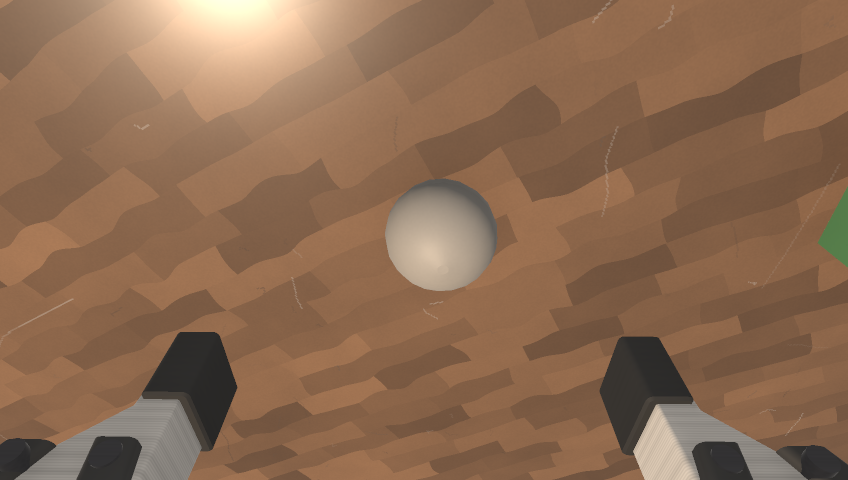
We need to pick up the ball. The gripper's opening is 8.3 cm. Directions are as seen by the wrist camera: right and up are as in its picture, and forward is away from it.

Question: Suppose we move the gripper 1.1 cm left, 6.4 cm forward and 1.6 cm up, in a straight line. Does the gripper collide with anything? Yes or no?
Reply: No

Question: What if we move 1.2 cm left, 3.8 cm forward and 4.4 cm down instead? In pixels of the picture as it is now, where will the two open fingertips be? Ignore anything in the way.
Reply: [244, 473] and [519, 476]

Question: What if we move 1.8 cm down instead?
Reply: [229, 445] and [607, 448]

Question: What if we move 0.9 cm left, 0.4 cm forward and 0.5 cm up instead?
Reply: [195, 336] and [559, 340]

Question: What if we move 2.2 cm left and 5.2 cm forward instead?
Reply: [231, 319] and [479, 322]

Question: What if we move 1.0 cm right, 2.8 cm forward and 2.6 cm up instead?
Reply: [307, 240] and [601, 244]

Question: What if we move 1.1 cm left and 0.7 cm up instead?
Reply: [178, 329] and [555, 333]
